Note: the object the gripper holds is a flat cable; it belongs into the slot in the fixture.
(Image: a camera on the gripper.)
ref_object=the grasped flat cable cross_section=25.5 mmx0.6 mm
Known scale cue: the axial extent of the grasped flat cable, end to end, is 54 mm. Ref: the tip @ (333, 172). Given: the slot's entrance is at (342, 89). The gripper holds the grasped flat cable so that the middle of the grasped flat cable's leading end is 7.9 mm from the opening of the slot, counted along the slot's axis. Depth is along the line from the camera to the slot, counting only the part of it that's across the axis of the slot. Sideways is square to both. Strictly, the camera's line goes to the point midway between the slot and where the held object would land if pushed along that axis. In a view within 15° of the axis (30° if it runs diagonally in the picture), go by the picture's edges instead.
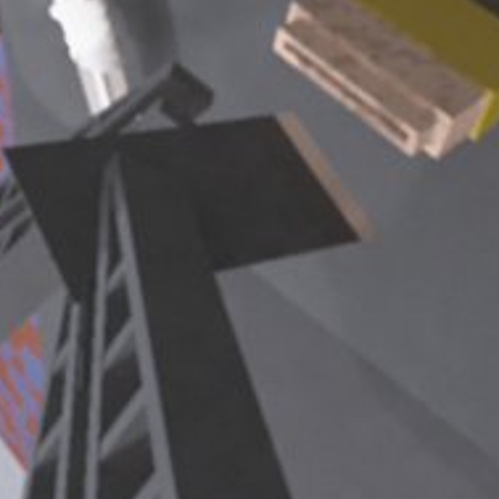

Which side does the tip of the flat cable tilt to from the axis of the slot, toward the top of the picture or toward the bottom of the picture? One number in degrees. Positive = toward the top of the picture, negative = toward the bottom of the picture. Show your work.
Tip at (333, 172)
50 mm back along its center line: (62, 217)
If it were straight, that would be at (92, 339)
The difference has a component of 117.9 px toward the top of the picture
At about 7.66 px/mm, that's 117.9 / 7.66 = 15.4 mm
Its back end leans asin(15.4 / 50) = 18° that way, so its tip points toward the bottom of the picture
Answer: -18
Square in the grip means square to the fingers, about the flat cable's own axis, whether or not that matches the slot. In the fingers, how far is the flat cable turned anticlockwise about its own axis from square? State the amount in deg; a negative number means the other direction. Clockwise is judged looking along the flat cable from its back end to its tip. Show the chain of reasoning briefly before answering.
Across its tip, its midline runs from (292, 115) to (377, 234)
Square in the fingers, that would run from (290, 118) to (379, 231)
So it's rolled about 4° clockwise
Answer: -4
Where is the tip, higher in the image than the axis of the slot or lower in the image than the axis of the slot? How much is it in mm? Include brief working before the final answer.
Tip at (333, 172), slot at (342, 89)
Gap along the axis ≈ 7.9 mm
Pushed straight in, it lands at (364, 150)
Its miss has a component of 63.1 px toward the bottom of the picture
Scale that way ≈ 6.3 px/mm
Offset = 63.1 / 6.3 = 10.0 mm
Answer: 10.0 mm lower
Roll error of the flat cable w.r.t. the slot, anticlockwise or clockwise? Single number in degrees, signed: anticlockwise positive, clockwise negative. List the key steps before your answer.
Across its tip, its midline runs from (292, 115) to (377, 234)
Matched to the slot, that would run from (289, 121) to (381, 228)
So it's rolled about 7° clockwise
Answer: -7
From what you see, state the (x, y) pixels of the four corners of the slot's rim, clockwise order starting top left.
(284, 40), (407, 135), (405, 142), (282, 47)
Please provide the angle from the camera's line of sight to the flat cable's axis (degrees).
47
